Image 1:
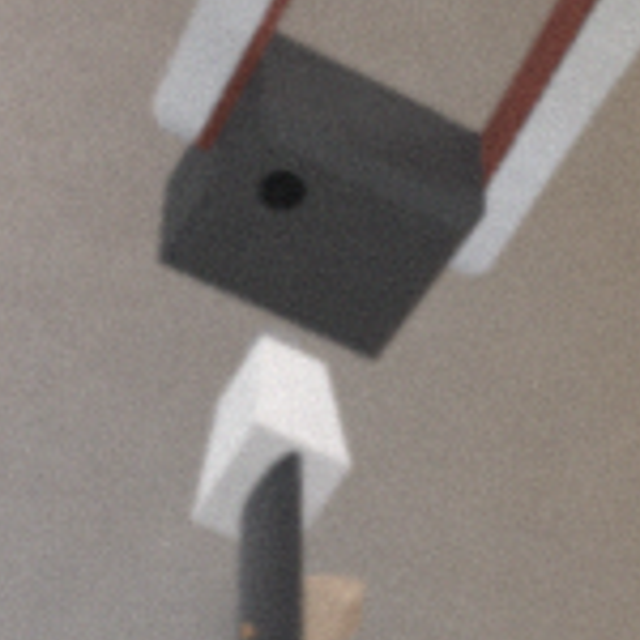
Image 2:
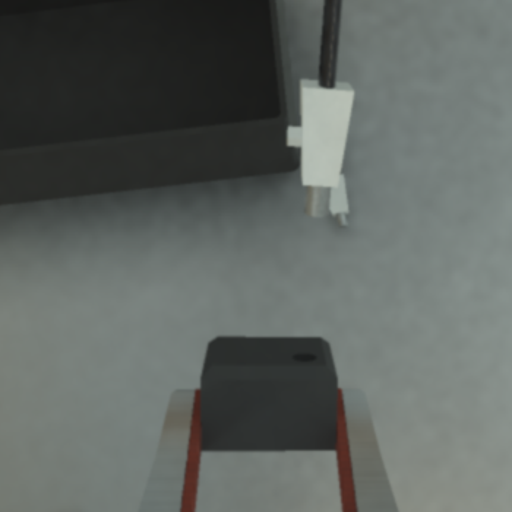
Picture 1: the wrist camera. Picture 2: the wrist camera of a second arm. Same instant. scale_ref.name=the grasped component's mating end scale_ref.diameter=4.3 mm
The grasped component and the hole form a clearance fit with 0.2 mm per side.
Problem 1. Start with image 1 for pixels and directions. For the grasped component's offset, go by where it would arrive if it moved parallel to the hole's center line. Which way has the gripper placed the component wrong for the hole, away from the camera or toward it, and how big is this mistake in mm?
Toward the camera, 2.8 mm.
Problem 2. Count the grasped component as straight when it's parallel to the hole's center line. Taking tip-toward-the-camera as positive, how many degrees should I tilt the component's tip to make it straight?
8 degrees
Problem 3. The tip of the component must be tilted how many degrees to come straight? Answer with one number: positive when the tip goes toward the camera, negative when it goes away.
+8°
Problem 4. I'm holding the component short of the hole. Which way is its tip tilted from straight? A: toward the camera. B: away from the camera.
B
